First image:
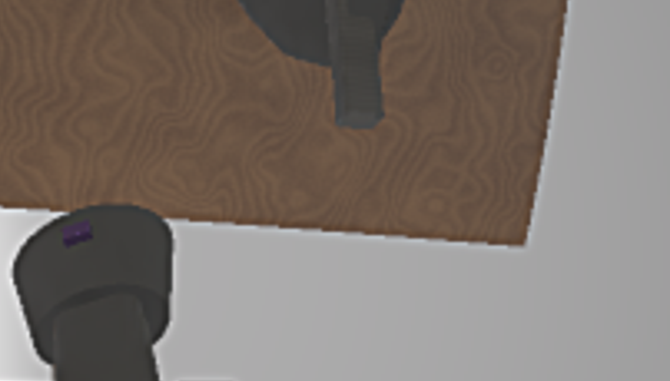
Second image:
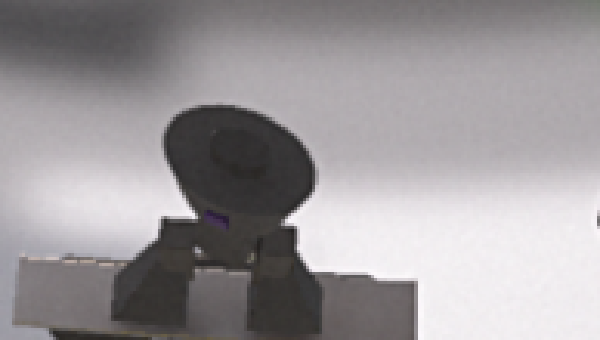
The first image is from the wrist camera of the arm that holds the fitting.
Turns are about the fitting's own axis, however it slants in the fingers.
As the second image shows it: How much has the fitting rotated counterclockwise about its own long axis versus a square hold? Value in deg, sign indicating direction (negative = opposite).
-20

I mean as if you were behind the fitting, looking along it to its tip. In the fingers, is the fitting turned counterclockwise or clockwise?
Counterclockwise

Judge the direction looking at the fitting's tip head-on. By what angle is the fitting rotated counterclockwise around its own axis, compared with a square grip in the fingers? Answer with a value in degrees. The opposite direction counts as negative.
-20

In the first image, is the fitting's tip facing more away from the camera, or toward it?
Away

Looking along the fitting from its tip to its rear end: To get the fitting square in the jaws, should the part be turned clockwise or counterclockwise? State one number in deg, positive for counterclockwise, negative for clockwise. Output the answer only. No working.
20
